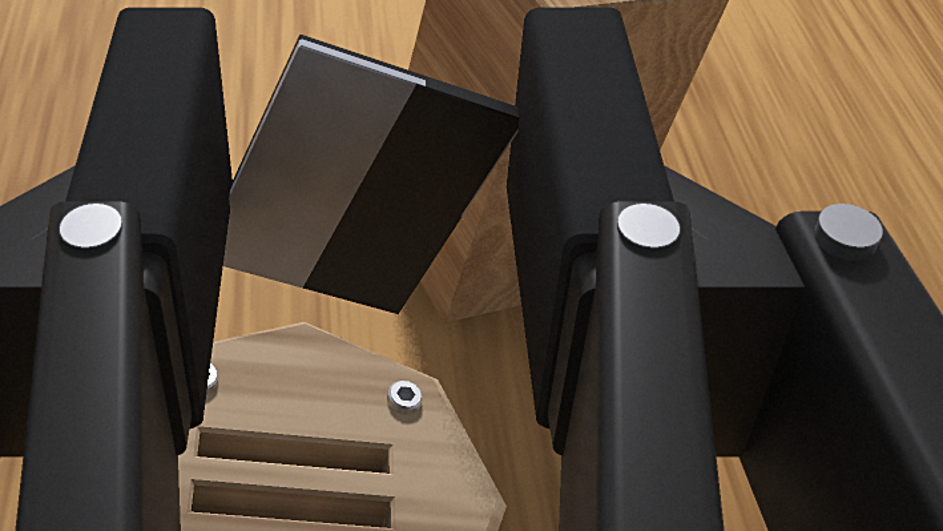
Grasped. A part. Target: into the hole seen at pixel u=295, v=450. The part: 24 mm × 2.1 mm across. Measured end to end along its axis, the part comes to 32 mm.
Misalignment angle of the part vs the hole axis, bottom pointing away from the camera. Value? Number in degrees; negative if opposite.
-2
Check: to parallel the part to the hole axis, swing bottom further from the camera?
yes
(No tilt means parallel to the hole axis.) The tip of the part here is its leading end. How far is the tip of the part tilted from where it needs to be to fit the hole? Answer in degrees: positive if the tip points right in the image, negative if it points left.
-12°
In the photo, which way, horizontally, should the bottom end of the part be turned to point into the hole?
Right
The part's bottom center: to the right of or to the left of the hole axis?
left
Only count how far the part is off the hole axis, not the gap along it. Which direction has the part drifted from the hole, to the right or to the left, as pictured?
It has drifted to the left.
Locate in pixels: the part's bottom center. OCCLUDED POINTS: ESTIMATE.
(301, 282)
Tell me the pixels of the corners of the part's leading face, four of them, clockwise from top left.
(201, 247), (397, 301), (397, 315), (199, 261)
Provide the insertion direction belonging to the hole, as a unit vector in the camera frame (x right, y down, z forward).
[-0.18, 0.74, 0.65]
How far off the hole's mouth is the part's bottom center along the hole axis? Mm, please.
33 mm
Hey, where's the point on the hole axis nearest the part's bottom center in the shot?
(334, 286)
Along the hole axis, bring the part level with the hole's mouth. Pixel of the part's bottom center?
(266, 447)
